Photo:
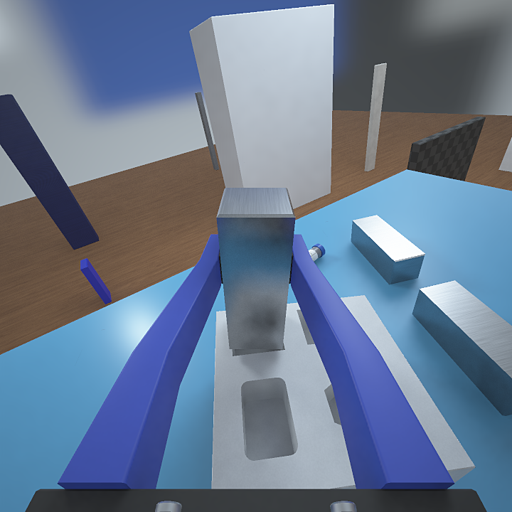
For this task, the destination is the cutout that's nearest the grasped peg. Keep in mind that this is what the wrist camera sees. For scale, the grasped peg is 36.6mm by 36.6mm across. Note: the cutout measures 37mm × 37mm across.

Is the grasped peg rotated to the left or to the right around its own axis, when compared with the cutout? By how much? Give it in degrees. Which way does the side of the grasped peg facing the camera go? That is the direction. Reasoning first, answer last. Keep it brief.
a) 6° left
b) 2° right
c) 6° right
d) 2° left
Across its leading end, its midline runs from (233, 328) to (278, 328)
Matched to the cutout, that would run from (233, 330) to (278, 326)
So it's rolled about 6° to the left
So: a
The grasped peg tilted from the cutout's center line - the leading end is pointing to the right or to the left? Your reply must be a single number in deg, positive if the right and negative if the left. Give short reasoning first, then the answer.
Leading end at (255, 328)
50 mm back along its center line: (255, 277)
If it were straight, that would be at (252, 277)
The difference has a component of 3.5 px to the right
At about 1.57 px/mm, that's 3.5 / 1.57 = 2.2 mm
Its tail end leans asin(2.2 / 50) = 3° that way, so its leading end points to the left
So: -3
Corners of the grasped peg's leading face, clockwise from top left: (234, 311), (277, 311), (280, 348), (231, 348)
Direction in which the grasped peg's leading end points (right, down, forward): [0.00, 0.82, 0.58]
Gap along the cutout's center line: 3.2 mm
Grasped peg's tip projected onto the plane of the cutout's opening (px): (256, 331)
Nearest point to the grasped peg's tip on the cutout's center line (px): (255, 328)
